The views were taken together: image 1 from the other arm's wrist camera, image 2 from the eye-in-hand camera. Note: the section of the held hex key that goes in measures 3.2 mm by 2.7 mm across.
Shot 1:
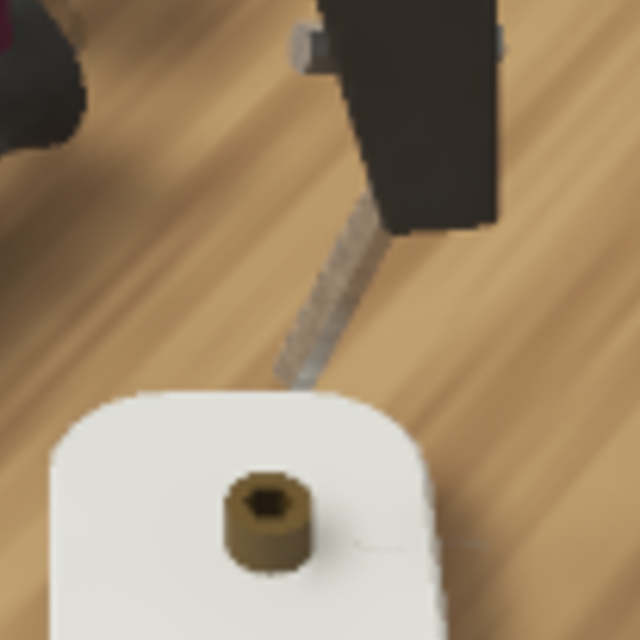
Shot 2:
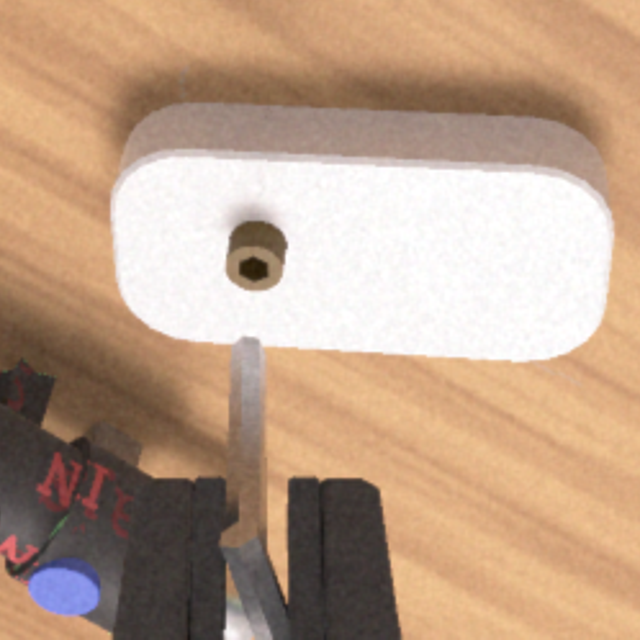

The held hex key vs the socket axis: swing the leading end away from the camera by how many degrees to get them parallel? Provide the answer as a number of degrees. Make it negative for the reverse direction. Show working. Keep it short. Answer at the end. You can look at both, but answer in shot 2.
If it were straight, the held hex key would be seen about 45° from end-on
It's seen about 27° from end-on
Its rear end leans 45 - 27 = 18° towards the camera, so its leading end points away from the camera
Final answer: -18
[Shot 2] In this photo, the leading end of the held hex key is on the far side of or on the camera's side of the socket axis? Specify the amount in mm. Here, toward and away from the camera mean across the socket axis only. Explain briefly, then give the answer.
Shot 2: leading end at [248, 349], socket at [253, 269]
Shot 1: leading end at [293, 375], socket at [269, 502]
Let g be the gap along the axis, d the offset away from shot 2's camera, and s the offset to the right in shot 2
s ≈ 0.6 mm
In shot 2 it looks 7.0 mm out along the axis: 0.67 g + 0.74 d = 7.0
In shot 1 it looks 1.4 mm across the axis (right is positive): -1.0 d - 0.09 s = 1.4
Solving: g = 12.1 mm, d = -1.5 mm
Final answer: 1.5 mm to the camera's side
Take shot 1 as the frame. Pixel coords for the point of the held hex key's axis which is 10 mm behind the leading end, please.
[346, 274]
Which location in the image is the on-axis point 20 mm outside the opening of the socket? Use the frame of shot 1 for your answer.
[271, 273]
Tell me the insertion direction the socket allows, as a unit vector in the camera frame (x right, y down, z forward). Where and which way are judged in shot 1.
[0.09, 0.81, 0.58]
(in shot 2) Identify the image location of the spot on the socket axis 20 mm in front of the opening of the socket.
[228, 426]
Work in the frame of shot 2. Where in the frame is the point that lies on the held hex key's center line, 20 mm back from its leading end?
[246, 468]
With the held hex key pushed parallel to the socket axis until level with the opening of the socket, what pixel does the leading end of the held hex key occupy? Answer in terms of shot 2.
[262, 258]
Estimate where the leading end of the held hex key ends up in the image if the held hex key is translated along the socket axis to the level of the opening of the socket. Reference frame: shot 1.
[292, 511]
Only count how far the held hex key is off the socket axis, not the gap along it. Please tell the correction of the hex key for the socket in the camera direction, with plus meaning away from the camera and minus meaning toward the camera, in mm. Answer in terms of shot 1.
+0.8 mm
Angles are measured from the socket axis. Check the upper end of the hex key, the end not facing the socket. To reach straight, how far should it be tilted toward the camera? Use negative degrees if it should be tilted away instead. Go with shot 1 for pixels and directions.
-6°
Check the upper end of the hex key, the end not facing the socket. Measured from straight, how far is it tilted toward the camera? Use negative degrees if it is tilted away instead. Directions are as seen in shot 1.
6°
